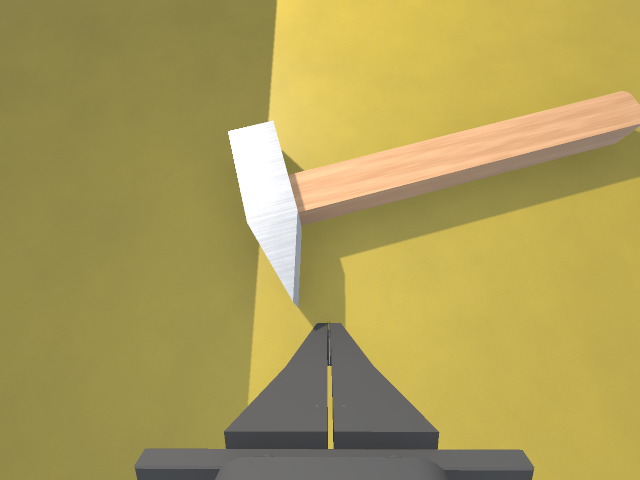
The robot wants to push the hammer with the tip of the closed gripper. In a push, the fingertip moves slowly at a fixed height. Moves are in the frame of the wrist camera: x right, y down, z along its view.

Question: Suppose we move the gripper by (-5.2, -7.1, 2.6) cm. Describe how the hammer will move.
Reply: It slides, and turns clockwise by about 45° (seen from above).

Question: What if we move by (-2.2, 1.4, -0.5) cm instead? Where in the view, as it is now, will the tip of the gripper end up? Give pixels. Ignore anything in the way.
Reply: (288, 354)
